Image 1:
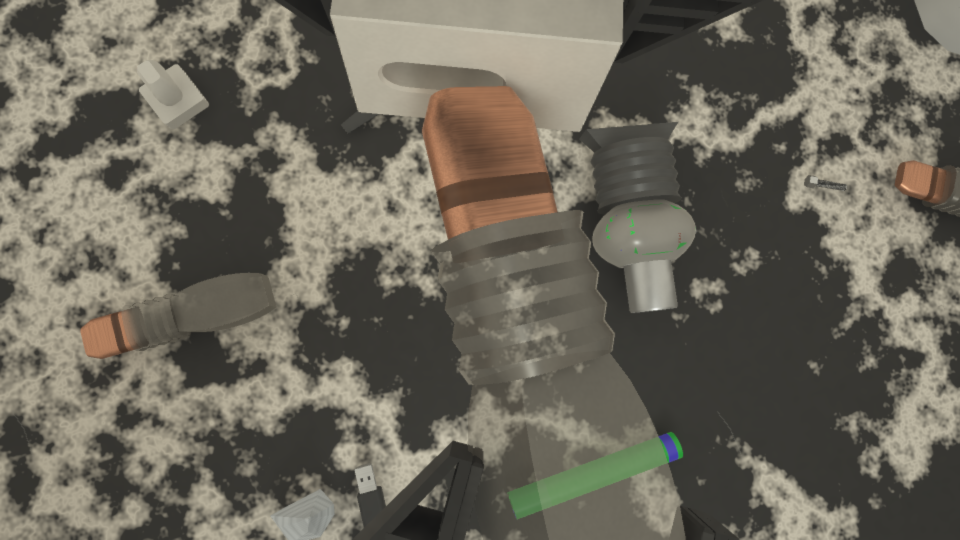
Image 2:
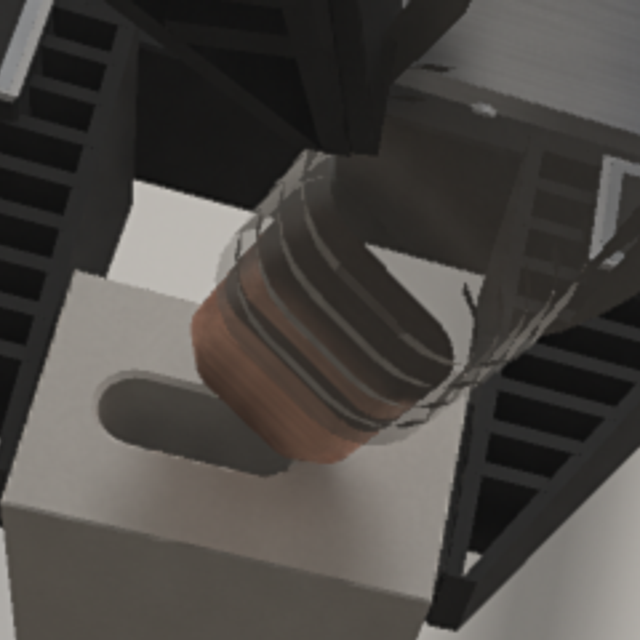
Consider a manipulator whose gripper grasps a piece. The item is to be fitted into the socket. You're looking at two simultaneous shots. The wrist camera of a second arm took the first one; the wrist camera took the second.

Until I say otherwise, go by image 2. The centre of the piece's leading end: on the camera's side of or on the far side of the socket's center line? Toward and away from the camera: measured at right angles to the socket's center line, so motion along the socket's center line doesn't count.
Far side

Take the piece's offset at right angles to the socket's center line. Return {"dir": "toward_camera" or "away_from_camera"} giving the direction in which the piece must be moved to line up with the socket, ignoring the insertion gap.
{"dir": "toward_camera"}

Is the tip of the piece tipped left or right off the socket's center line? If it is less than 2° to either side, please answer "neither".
Left

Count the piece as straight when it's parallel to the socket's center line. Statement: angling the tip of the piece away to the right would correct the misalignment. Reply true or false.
true
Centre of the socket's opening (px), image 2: [200, 423]
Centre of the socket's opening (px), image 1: [442, 81]
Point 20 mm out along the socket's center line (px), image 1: [431, 196]
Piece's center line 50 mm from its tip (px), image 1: [548, 404]
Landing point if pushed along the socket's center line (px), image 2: [254, 417]

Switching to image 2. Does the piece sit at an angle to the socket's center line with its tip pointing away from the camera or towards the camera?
Away
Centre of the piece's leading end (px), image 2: [257, 399]

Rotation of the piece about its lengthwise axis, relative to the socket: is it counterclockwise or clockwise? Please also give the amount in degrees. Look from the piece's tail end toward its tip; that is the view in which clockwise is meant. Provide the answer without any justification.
Clockwise, 25°

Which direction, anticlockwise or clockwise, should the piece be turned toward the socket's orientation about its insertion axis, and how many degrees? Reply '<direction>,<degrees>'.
anticlockwise,25
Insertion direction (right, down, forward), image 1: [0.07, -0.97, 0.23]
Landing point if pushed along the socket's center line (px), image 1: [473, 76]
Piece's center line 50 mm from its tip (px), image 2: [501, 168]
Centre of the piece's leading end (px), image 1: [471, 94]

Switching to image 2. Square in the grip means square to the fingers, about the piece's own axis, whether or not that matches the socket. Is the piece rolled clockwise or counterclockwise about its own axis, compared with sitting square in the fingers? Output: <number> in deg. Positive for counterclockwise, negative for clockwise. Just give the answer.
-29
